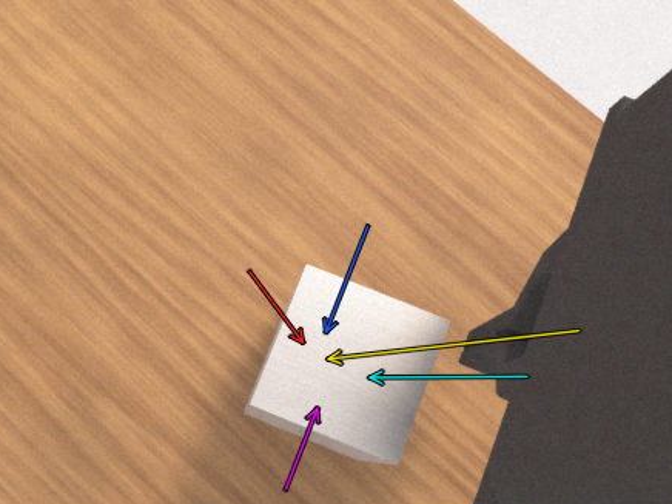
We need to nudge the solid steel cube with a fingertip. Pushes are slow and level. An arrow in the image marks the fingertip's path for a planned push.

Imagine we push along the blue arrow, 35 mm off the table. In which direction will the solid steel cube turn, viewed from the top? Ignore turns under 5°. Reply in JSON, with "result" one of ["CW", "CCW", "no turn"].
{"result": "CCW"}
